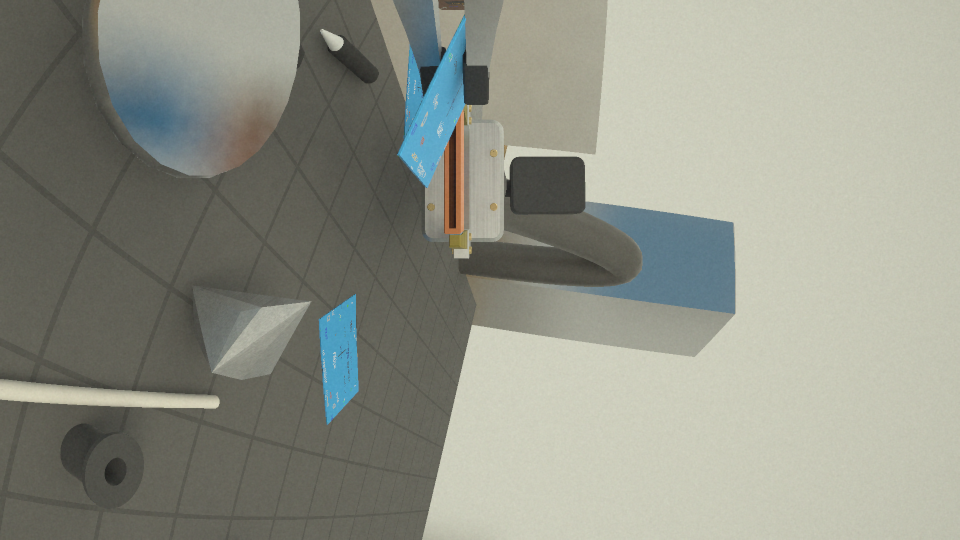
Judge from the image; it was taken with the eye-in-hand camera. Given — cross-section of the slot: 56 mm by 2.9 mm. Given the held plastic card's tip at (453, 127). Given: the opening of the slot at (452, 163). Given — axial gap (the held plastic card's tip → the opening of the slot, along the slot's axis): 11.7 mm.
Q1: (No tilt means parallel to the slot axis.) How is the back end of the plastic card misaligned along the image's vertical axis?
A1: Tilted up

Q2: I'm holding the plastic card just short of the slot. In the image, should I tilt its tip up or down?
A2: Up

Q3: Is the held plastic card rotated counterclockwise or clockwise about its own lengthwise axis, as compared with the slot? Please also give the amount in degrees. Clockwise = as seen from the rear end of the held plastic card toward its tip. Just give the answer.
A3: 24 degrees clockwise

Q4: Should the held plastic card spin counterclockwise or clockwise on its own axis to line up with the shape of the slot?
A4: Counterclockwise

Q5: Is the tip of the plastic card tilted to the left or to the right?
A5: The tip is tilted to the left.

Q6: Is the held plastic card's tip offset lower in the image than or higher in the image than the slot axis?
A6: Higher

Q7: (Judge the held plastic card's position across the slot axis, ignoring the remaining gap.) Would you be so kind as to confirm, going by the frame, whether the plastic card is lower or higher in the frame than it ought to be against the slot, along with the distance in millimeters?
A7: Higher, 14 mm

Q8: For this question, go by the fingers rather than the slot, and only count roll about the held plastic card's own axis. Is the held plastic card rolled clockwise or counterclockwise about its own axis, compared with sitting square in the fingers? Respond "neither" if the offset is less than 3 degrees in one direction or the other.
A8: Clockwise

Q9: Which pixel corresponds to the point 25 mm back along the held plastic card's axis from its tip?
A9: (451, 113)

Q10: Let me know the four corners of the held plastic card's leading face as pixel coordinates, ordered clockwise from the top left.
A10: (477, 73), (479, 74), (428, 185), (426, 184)

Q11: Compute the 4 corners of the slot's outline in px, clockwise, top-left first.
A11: (449, 100), (456, 100), (455, 228), (449, 228)

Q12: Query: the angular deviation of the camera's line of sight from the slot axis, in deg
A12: 7

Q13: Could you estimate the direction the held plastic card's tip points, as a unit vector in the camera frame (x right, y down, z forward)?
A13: [-0.03, -0.08, 1.00]

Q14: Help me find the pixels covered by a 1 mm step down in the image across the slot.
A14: 2.3

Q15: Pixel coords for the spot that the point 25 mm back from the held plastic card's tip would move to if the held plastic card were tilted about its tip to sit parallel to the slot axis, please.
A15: (449, 115)
